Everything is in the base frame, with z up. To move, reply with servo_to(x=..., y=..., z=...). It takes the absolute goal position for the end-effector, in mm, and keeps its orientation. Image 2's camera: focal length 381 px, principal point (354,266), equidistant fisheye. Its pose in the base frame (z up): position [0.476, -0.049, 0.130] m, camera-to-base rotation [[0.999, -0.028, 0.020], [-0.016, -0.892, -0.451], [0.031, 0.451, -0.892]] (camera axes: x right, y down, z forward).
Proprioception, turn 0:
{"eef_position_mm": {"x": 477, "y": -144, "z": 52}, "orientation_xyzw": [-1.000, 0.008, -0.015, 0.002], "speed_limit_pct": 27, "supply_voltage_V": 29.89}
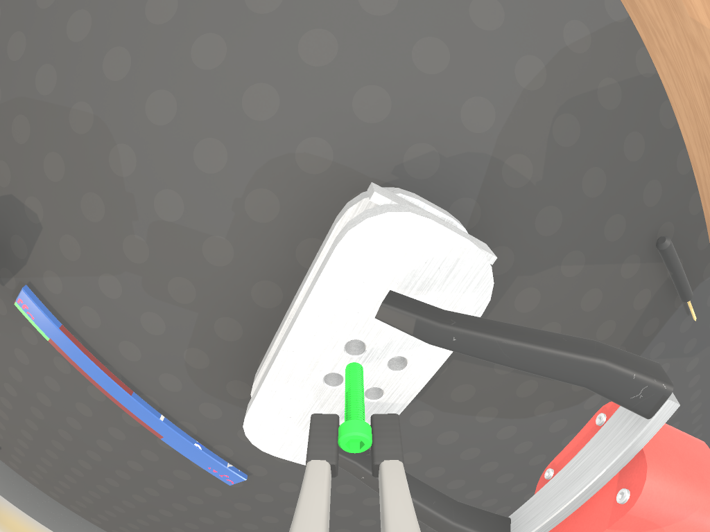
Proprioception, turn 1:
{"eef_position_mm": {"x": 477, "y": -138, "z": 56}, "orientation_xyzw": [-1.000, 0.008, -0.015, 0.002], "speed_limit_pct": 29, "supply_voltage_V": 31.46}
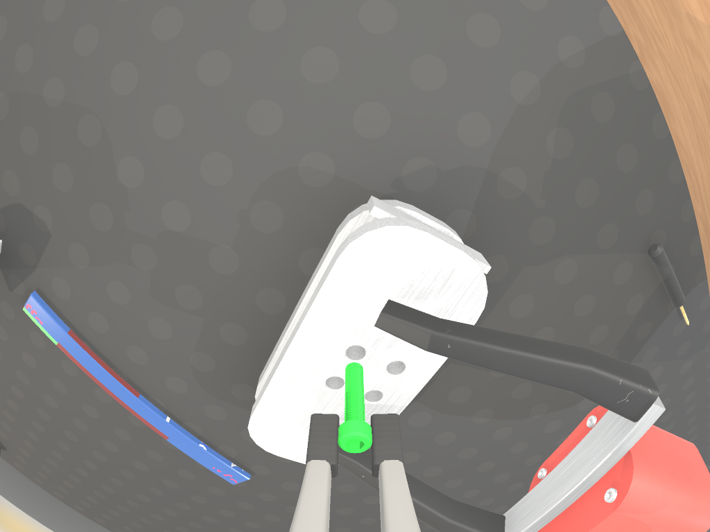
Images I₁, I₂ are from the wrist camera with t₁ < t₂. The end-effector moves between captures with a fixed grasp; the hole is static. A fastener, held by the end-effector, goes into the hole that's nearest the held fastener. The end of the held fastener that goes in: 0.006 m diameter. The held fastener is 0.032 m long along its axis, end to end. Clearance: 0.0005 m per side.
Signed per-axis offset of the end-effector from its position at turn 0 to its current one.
{"x": 0, "y": 6, "z": 4}
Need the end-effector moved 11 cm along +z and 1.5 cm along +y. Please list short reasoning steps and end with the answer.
Now at {"x": 477, "y": -138, "z": 56}
Move by {"x": 0, "y": 15, "z": 110}
x: 477 + 0 = 477
y: -138 + 15 = -123
z: 56 + 110 = 166
Answer: servo_to(x=477, y=-123, z=166)
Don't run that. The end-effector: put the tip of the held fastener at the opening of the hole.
servo_to(x=478, y=-138, z=48)
